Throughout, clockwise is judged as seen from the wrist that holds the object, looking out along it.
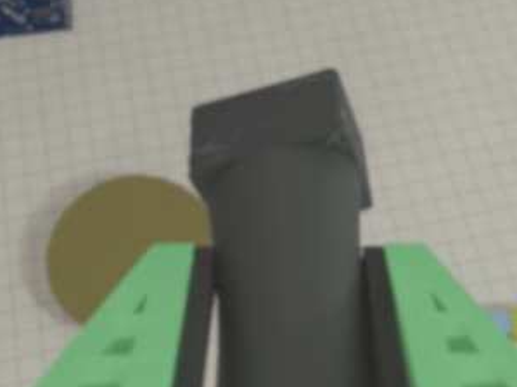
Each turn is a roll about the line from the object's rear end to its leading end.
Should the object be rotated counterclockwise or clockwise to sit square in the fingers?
Clockwise
